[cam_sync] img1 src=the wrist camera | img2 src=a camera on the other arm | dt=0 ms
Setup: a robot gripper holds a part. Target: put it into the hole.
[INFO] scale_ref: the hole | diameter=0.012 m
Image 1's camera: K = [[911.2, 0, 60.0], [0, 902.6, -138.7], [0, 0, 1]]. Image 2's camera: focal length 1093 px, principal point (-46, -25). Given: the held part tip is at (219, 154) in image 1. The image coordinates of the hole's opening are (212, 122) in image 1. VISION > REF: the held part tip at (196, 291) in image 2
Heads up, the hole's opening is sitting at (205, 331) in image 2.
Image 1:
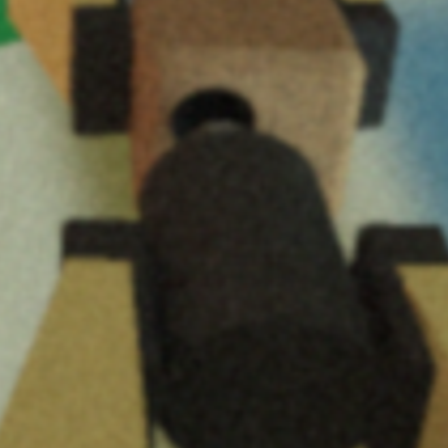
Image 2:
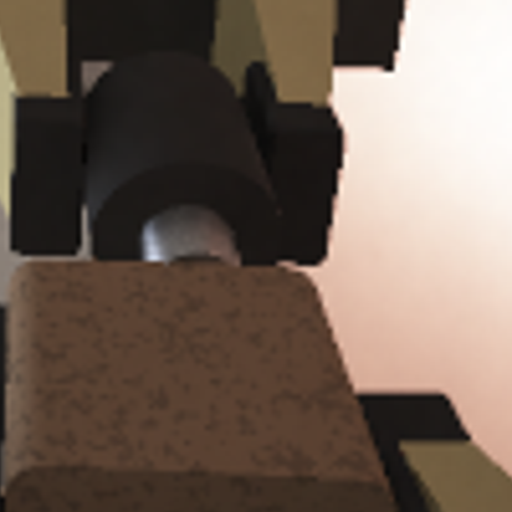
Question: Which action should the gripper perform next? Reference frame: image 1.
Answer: It's lined up and straight, so guide it straight in.

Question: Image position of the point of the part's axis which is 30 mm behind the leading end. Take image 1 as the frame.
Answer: (263, 364)

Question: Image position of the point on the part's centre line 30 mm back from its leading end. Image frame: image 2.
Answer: (164, 138)

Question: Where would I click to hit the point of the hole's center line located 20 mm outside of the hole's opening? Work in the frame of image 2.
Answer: (179, 212)

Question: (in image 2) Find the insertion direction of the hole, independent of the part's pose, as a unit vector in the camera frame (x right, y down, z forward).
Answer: [-0.06, 0.41, -0.91]

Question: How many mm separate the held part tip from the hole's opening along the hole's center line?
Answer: 6 mm

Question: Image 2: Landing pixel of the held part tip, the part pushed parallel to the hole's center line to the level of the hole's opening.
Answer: (205, 331)

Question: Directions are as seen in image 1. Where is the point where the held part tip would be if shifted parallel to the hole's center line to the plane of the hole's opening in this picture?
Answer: (212, 122)
